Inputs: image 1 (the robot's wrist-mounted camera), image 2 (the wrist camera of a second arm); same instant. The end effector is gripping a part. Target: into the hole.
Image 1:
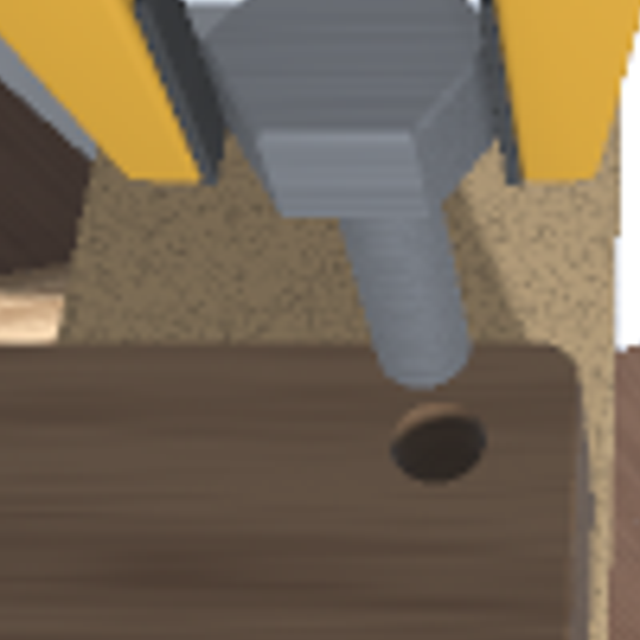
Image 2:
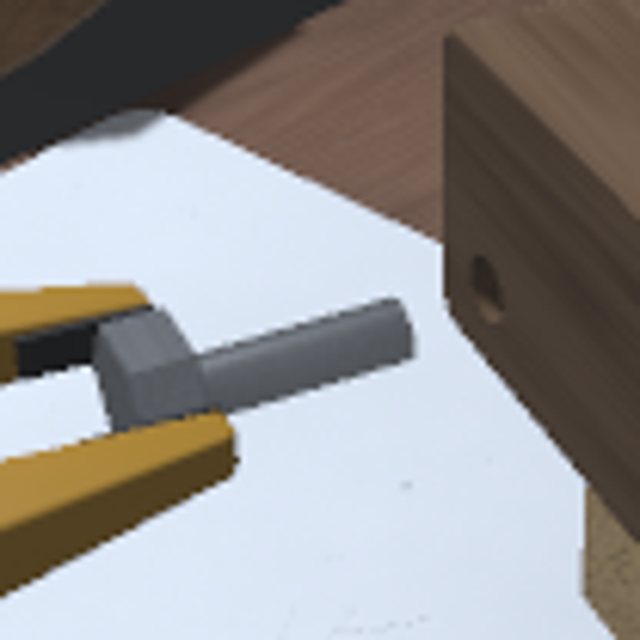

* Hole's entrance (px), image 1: [438, 442]
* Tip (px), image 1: [423, 348]
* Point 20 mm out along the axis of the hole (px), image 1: [404, 314]
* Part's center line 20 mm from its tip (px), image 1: [386, 196]
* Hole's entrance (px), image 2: [486, 289]
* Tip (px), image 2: [401, 328]
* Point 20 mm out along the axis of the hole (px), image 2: [337, 330]
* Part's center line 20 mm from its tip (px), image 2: [249, 373]
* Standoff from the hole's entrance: 11.5 mm
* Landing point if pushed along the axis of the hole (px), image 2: [485, 305]
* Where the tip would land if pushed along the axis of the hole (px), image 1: [441, 419]
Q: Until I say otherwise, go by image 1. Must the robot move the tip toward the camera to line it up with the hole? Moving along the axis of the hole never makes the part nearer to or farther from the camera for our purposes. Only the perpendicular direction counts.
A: Yes
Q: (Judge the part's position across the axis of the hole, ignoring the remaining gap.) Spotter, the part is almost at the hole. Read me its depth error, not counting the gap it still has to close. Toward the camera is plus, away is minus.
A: -2.4 mm
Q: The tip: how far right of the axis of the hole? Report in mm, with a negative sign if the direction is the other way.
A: +0.9
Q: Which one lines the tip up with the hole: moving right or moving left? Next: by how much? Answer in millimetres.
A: Left, 0.9 mm
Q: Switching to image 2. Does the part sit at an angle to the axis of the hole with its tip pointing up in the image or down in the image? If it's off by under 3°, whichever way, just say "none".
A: none
